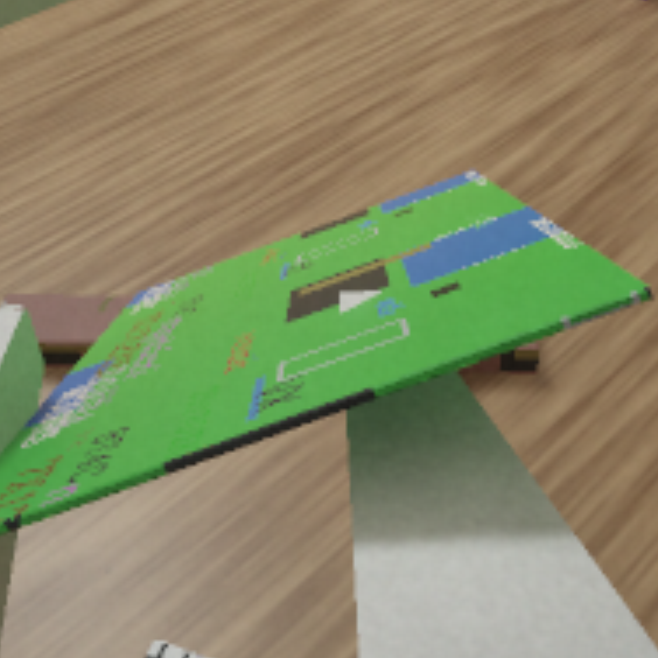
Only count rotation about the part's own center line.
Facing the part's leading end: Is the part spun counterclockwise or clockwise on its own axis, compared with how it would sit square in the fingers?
clockwise
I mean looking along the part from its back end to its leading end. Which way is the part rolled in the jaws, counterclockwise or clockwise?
counterclockwise
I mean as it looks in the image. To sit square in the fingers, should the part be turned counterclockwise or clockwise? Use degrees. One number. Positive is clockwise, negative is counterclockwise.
17
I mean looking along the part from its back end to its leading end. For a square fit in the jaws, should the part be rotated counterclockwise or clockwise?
clockwise
